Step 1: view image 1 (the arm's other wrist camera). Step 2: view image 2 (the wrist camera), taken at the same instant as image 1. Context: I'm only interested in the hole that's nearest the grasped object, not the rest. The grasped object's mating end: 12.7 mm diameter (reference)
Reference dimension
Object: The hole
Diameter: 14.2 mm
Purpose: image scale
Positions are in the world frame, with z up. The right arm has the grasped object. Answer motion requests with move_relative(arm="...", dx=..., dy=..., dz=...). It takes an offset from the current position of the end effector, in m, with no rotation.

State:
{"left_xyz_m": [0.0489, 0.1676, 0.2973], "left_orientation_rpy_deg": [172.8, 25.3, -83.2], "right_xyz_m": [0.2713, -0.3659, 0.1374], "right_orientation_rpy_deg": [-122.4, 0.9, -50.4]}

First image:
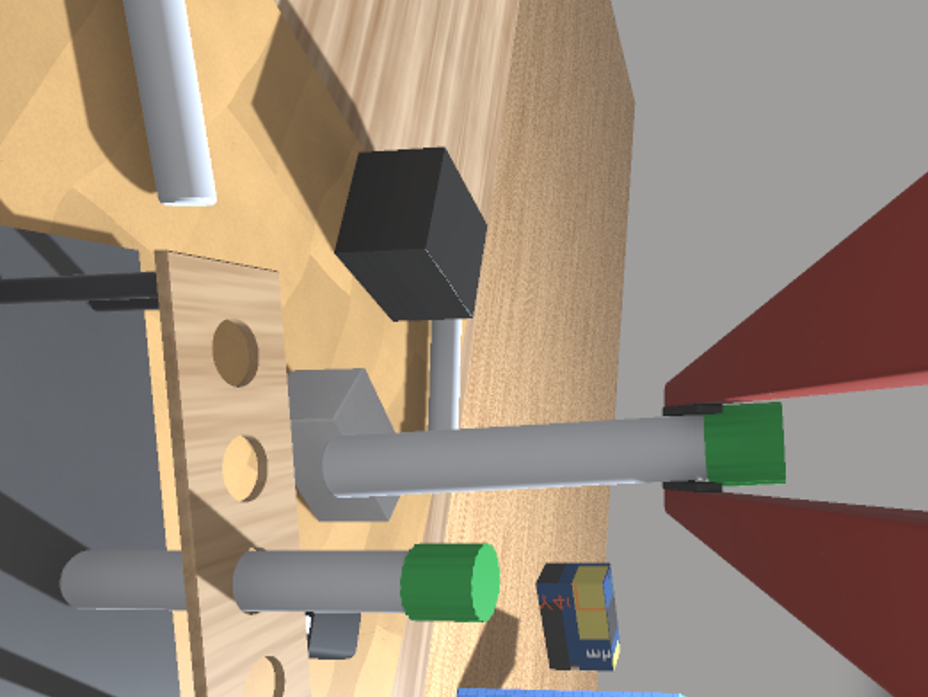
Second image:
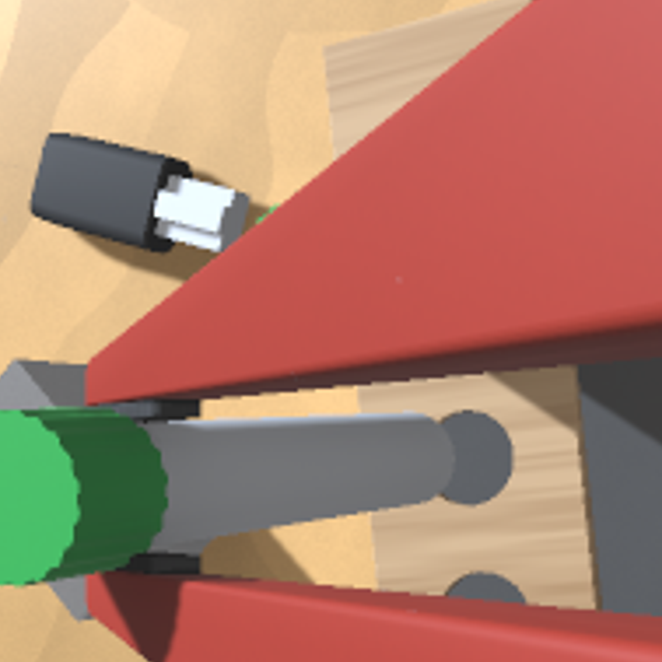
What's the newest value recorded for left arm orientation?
[172.8, 25.3, -83.2]
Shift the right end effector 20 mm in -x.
move_relative(arm="right", dx=-0.0200, dy=0.0000, dz=0.0000)
